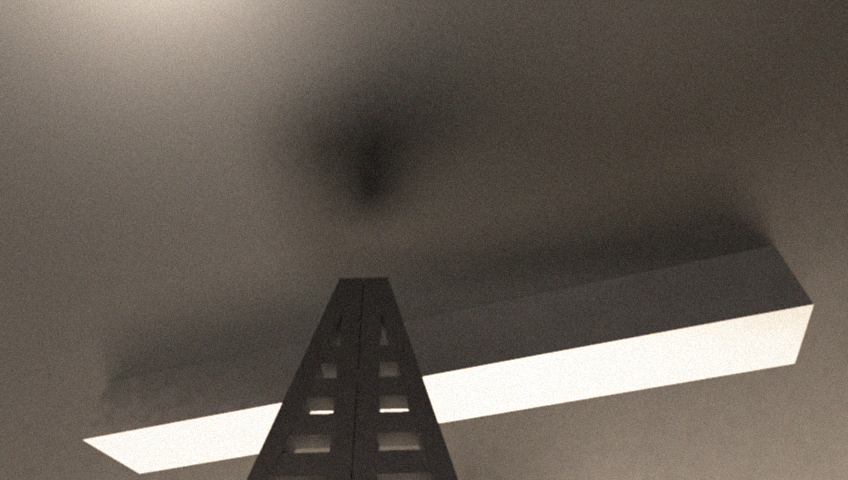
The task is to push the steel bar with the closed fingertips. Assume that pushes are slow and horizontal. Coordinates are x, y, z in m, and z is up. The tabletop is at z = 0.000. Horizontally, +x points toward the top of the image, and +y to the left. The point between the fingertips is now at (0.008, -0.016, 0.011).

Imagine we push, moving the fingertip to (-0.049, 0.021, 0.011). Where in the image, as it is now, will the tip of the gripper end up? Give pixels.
(241, 424)

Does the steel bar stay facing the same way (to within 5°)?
No.

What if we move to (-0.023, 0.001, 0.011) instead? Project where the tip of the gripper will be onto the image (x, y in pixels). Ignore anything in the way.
(300, 372)
